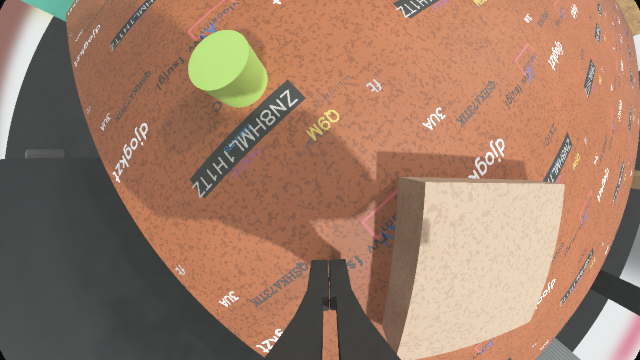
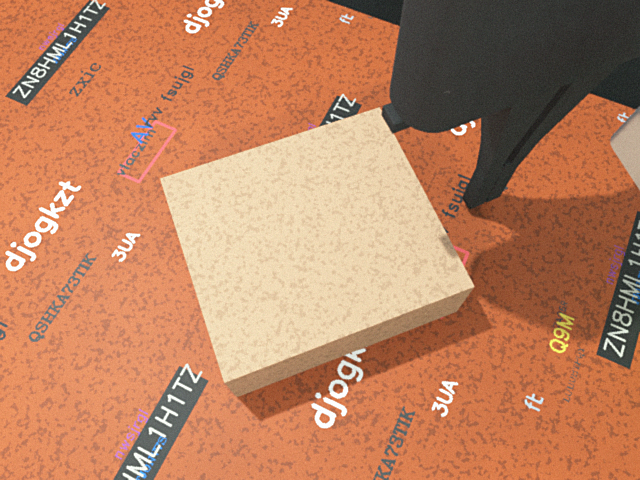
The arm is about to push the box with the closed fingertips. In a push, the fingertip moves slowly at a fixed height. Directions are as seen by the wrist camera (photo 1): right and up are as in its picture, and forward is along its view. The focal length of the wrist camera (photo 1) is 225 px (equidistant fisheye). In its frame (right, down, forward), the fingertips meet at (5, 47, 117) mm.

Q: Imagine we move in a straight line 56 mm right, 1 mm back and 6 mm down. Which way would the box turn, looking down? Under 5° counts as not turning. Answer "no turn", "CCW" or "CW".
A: no turn

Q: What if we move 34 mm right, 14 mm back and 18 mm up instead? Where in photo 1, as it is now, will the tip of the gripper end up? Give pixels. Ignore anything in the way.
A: (399, 239)

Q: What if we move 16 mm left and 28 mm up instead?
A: (298, 215)
